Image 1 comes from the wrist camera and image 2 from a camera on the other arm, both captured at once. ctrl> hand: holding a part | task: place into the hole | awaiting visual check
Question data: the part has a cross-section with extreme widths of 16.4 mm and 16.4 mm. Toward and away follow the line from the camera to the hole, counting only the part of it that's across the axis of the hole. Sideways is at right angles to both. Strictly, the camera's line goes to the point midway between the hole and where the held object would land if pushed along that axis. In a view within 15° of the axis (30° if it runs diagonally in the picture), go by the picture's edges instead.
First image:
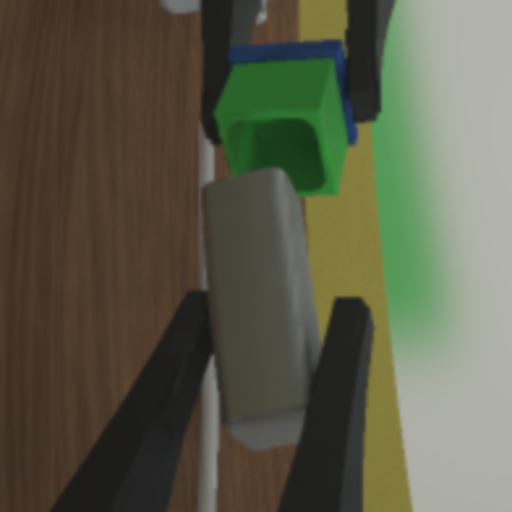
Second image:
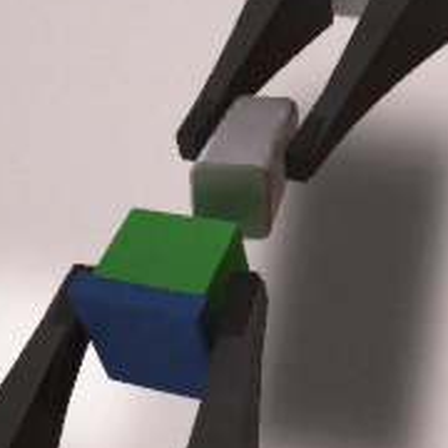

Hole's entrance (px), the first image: [276, 157]
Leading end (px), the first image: [251, 195]
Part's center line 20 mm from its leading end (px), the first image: [261, 291]
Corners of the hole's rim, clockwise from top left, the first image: [222, 121], [313, 116], [329, 190], [243, 194]
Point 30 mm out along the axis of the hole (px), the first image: [247, 265]
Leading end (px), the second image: [229, 203]
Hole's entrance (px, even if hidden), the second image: [196, 255]
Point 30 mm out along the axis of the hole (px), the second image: [249, 155]
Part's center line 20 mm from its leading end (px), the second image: [247, 165]
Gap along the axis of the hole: 13 mm
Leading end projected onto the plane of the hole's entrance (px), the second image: [205, 251]
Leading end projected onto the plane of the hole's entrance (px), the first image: [264, 151]
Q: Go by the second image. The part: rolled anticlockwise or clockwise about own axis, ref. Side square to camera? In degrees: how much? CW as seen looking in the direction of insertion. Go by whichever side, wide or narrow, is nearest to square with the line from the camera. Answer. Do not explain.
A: 24.5° clockwise
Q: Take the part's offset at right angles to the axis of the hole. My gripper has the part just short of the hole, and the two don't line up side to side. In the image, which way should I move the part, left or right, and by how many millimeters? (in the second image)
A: Left, 1 mm
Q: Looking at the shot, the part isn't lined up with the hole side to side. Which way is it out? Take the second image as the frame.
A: Right
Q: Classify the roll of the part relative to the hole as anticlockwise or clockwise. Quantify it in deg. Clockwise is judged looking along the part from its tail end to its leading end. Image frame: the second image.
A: 2.7° anticlockwise
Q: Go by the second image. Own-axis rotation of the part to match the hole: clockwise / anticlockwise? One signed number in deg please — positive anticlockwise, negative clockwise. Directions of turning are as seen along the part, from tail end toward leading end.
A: -2.7
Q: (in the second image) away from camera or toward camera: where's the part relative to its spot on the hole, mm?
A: toward camera, 2 mm
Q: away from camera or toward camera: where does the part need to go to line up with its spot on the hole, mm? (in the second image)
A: away from camera, 2 mm
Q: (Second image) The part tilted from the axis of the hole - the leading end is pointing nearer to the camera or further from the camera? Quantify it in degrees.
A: 21.7° nearer
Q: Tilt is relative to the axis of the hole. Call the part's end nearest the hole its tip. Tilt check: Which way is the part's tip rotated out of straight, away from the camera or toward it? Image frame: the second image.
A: The tip is rotated 21.7° toward the camera.
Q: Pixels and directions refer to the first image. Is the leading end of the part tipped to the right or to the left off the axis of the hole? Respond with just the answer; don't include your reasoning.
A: Left
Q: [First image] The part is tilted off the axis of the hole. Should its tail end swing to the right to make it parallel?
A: No
